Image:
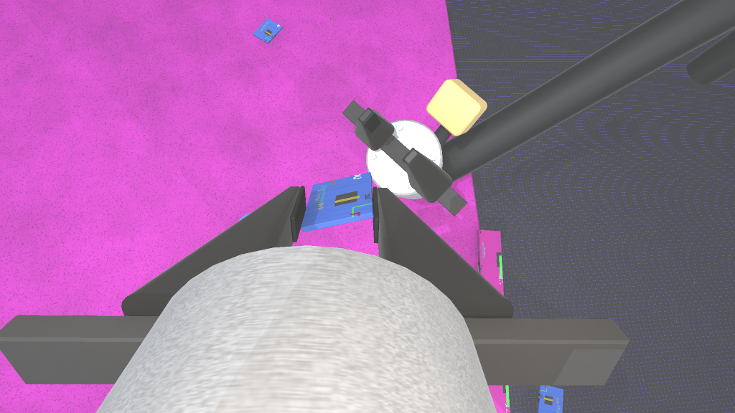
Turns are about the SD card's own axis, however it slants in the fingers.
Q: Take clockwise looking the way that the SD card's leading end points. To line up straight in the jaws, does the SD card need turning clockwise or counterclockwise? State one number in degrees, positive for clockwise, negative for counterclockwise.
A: 15
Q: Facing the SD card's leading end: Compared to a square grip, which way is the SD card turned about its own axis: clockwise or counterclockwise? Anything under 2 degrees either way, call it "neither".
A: clockwise
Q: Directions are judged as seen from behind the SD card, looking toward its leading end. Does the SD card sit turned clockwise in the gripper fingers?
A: no
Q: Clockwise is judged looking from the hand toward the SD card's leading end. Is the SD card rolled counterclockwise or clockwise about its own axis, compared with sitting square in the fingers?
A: counterclockwise
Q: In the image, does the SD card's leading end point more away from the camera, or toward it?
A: away
